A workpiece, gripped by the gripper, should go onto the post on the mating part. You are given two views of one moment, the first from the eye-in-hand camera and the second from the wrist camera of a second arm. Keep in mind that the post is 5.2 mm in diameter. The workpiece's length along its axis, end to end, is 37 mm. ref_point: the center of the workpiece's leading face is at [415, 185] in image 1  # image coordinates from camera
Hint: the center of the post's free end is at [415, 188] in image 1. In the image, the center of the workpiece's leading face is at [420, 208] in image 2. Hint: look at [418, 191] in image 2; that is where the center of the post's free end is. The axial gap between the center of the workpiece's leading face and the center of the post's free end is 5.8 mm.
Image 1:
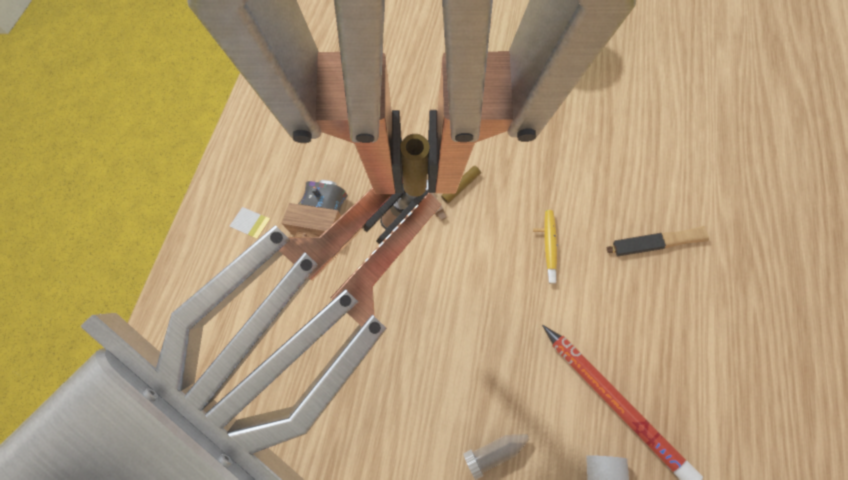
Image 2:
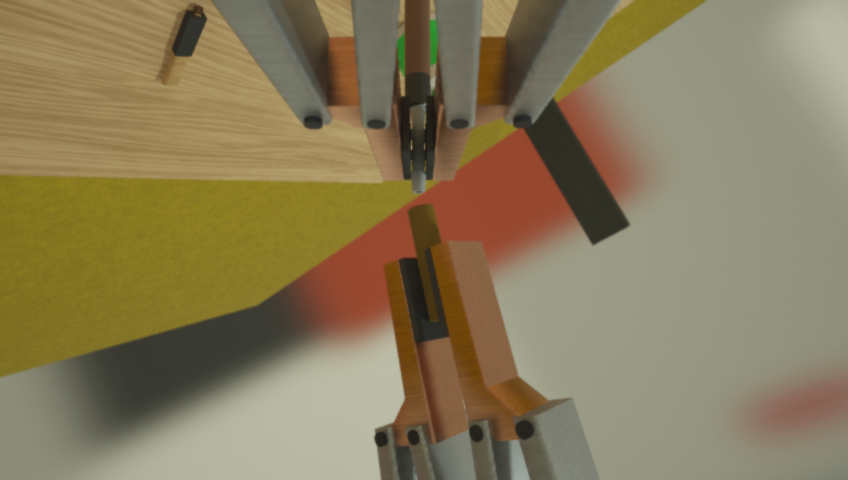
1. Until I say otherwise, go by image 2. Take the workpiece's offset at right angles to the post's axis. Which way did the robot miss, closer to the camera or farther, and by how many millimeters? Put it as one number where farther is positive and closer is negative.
-1.0 mm

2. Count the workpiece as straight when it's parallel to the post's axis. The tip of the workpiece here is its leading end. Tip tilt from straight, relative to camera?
3.4° away from the camera.

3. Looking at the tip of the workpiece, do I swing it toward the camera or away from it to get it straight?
Toward
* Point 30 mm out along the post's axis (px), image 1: [432, 167]
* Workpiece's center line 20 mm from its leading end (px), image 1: [415, 166]
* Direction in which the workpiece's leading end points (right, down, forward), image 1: [-0.01, 0.22, 0.98]
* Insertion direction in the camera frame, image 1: [-0.20, 0.13, 0.97]
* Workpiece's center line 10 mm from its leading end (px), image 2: [426, 237]
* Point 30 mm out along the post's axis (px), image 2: [419, 282]
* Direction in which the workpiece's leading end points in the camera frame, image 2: [-0.20, -0.96, 0.21]
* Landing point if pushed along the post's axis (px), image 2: [420, 191]
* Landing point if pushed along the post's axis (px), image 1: [412, 189]

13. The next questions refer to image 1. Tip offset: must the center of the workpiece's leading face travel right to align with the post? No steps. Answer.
Yes

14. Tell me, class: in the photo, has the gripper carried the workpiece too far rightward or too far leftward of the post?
It has carried it too far leftward.
